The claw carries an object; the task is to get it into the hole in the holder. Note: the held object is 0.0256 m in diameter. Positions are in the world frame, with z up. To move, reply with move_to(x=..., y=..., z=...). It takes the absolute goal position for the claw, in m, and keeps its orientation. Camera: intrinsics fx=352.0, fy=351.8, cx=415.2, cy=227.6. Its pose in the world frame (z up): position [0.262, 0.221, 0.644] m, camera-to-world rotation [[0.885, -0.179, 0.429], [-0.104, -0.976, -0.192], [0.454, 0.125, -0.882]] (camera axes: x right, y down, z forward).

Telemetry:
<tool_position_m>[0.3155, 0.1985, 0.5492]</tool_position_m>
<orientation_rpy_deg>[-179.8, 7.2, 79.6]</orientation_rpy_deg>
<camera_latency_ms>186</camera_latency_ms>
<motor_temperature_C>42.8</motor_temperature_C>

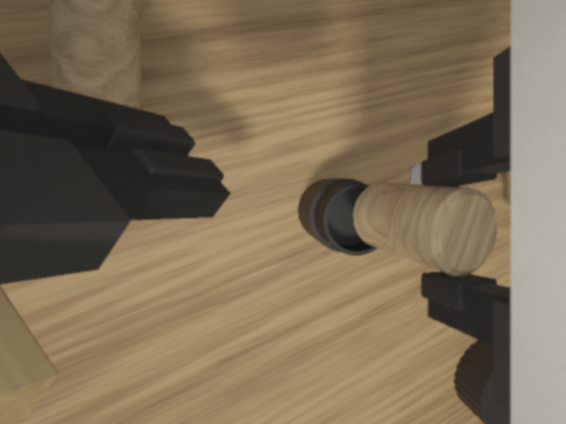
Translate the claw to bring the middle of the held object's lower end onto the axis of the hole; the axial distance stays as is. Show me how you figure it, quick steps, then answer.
Now at [0.3155, 0.1985, 0.5492]
Move by [-0.0052, -0.0028, 0.0000]
x: 0.3155 - 0.0052 = 0.3103
y: 0.1985 - 0.0028 = 0.1957
z: 0.5492 + 0.0000 = 0.5492
=> move_to(x=0.3103, y=0.1957, z=0.5492)
